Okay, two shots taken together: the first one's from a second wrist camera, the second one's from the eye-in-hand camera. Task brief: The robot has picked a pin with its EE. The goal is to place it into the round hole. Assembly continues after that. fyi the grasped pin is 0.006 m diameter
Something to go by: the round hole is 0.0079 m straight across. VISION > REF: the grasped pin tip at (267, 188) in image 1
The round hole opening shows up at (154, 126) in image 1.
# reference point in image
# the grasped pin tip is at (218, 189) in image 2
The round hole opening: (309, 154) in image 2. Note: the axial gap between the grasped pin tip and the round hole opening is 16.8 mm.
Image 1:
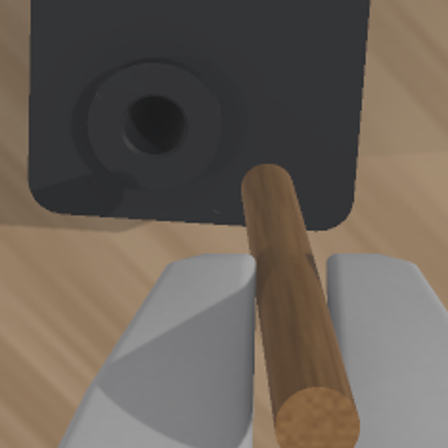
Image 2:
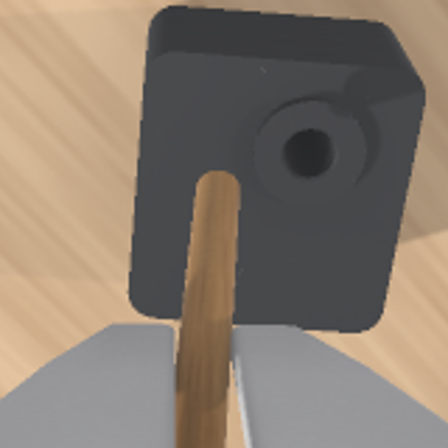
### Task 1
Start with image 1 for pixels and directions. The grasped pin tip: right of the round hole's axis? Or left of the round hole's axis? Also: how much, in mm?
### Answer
Right, 15 mm

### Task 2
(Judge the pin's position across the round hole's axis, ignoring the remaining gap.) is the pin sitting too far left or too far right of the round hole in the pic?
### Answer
too far right

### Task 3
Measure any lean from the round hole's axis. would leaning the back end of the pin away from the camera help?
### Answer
yes

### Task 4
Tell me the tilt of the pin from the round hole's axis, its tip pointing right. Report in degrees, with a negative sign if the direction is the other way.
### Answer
-3

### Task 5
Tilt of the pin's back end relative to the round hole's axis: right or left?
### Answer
Right
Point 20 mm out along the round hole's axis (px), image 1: (138, 186)
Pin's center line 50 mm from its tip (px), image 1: (303, 363)
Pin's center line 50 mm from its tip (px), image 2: (196, 436)
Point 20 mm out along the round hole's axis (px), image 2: (324, 210)
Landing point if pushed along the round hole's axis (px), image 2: (214, 143)
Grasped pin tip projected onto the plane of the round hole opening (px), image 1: (268, 138)

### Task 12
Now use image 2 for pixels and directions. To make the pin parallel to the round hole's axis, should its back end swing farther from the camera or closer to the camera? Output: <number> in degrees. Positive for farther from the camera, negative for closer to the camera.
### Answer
-5

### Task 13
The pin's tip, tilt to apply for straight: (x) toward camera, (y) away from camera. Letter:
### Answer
y

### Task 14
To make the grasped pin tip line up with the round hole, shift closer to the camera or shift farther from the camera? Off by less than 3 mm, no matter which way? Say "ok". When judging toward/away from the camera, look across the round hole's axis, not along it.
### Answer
Farther

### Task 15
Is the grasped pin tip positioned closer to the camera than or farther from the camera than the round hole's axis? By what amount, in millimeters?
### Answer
Closer, 5 mm
